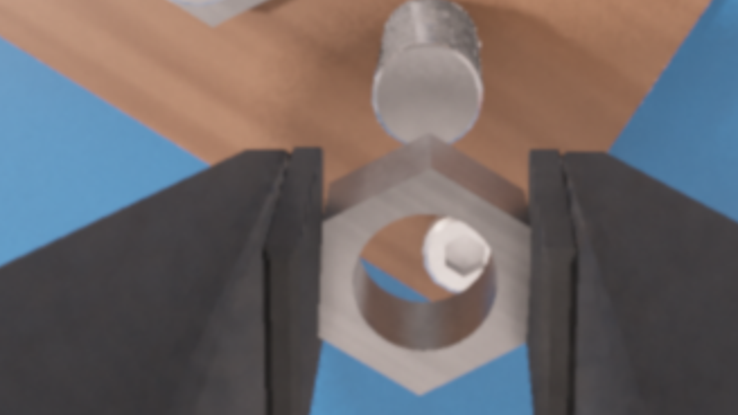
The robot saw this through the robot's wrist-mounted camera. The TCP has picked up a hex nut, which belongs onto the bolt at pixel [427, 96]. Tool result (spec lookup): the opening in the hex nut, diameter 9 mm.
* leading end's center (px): (424, 238)
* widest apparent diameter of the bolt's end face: 109 px
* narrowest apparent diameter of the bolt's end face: 105 px
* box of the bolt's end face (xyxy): [373, 44, 481, 149]
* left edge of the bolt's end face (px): (372, 93)
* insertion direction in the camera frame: [0.00, -0.13, 0.99]
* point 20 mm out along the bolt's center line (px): (420, 199)
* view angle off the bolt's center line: 17°
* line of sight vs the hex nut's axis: 23°
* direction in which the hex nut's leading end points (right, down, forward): [-0.03, -0.15, 0.99]
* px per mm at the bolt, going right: 14.2
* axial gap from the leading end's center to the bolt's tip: 7 mm
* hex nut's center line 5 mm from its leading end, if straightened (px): (422, 268)
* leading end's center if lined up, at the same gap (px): (425, 128)
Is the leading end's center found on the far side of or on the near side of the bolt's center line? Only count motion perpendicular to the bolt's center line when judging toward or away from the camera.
far side
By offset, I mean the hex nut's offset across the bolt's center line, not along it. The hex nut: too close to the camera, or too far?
Too far
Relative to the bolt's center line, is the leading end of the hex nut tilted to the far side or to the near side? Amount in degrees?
1° to the near side
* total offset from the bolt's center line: 8 mm
